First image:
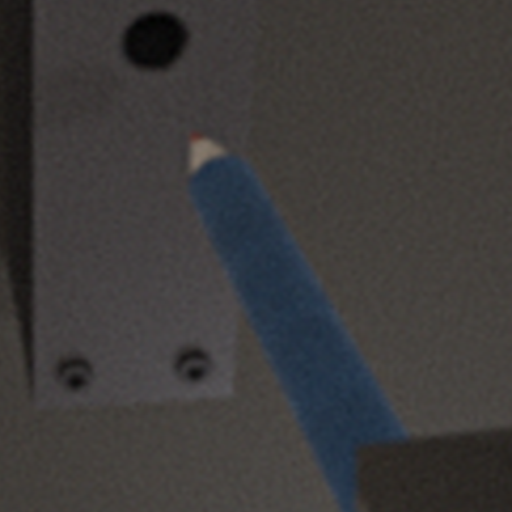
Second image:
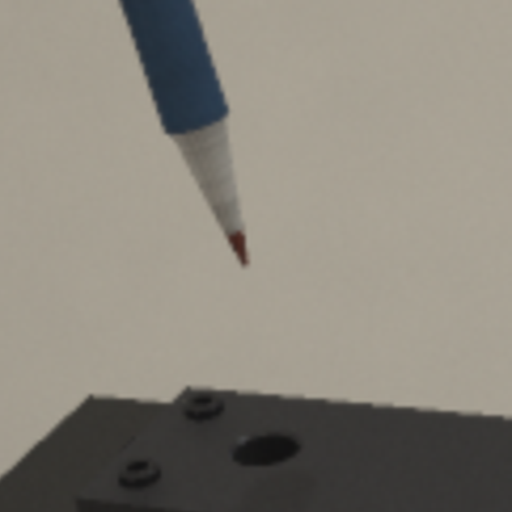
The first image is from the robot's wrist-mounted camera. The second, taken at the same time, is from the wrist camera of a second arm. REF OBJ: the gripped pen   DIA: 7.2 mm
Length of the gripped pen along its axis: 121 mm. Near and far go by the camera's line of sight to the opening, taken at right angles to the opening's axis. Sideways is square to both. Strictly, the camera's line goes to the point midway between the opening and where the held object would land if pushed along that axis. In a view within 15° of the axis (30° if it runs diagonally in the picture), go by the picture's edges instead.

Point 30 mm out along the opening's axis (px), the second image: (226, 204)
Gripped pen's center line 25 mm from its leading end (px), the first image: (237, 214)
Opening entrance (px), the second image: (265, 447)
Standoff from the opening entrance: 22.4 mm
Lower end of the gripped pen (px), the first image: (195, 136)
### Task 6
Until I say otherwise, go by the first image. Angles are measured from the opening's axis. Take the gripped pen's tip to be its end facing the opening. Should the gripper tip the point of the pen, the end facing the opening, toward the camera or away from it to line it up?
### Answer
Toward the camera
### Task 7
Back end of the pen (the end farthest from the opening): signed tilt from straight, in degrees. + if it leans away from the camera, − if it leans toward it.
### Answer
-10°
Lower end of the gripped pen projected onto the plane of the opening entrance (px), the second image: (273, 444)
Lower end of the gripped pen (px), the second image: (245, 265)
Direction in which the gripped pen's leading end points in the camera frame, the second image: [0.27, 0.85, 0.45]
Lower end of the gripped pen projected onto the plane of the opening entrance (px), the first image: (163, 46)
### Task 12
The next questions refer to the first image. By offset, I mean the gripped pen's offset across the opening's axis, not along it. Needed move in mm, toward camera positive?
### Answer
0.9 mm
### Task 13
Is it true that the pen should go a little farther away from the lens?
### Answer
No
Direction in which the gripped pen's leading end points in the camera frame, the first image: [0.00, -0.41, 0.91]
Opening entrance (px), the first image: (155, 42)
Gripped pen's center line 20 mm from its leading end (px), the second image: (188, 95)
